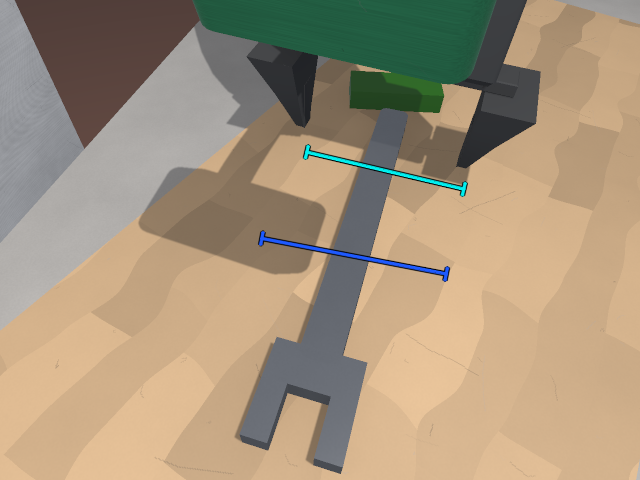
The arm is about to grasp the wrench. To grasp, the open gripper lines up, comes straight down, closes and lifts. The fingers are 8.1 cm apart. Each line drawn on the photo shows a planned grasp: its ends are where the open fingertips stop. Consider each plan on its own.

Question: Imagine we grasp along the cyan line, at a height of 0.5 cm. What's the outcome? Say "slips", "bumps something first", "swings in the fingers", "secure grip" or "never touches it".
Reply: secure grip

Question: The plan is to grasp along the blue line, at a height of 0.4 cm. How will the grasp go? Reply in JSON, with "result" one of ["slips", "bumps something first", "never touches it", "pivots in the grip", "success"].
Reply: {"result": "success"}
